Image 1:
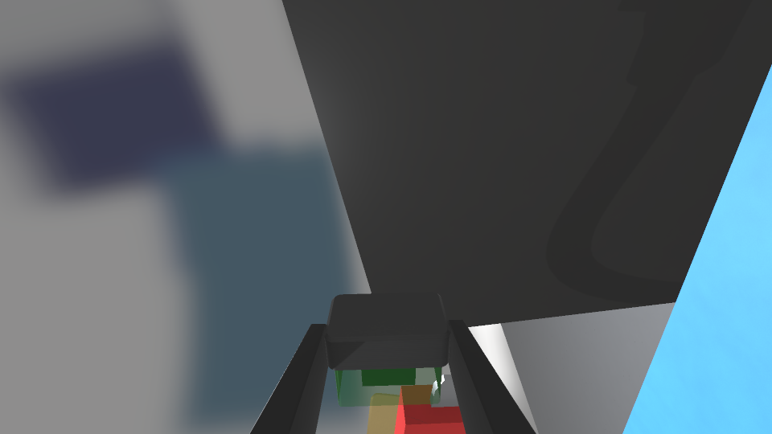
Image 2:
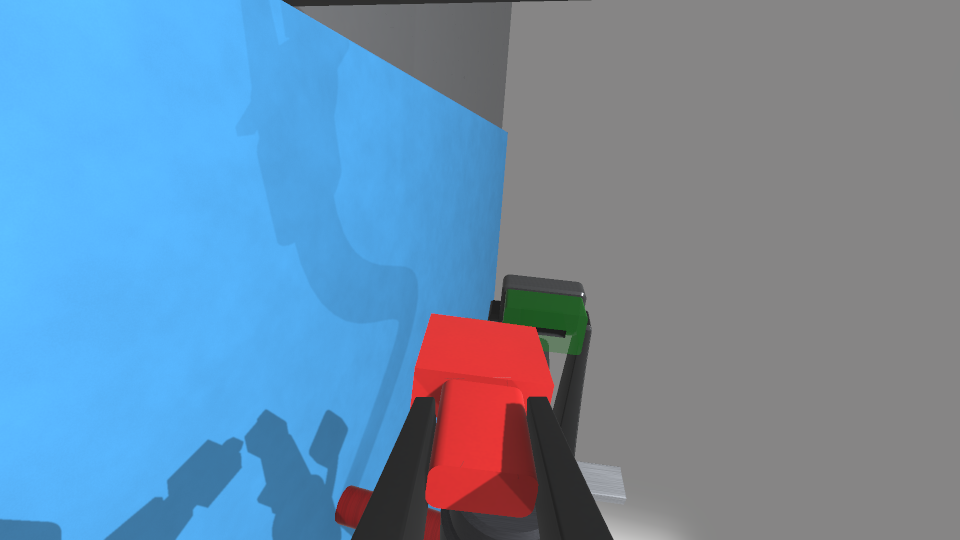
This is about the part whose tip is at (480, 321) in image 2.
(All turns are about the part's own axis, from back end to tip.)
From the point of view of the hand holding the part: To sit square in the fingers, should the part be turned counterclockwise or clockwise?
counterclockwise
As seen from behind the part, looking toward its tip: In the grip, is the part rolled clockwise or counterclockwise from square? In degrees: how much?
clockwise, 9°
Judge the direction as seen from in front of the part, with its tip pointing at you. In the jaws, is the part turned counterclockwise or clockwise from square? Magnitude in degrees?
counterclockwise, 9°
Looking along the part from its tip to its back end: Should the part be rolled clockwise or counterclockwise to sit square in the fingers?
clockwise
